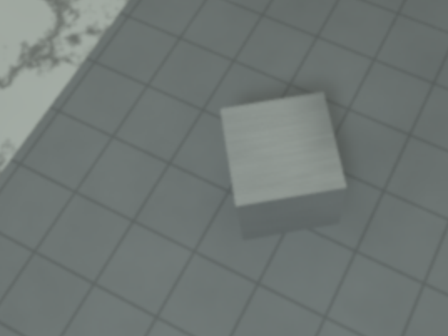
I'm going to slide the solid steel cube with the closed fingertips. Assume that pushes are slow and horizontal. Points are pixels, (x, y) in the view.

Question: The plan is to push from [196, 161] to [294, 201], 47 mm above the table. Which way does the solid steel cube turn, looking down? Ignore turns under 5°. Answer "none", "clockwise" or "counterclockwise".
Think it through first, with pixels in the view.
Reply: In the view, it goes mostly right.
The center of mass is at [282, 168]. Projected to the push's height, it's at [281, 152].
The push's line passes below the center of mass.
Pushing right, below the center of mass, turns it counterclockwise.
Answer: counterclockwise
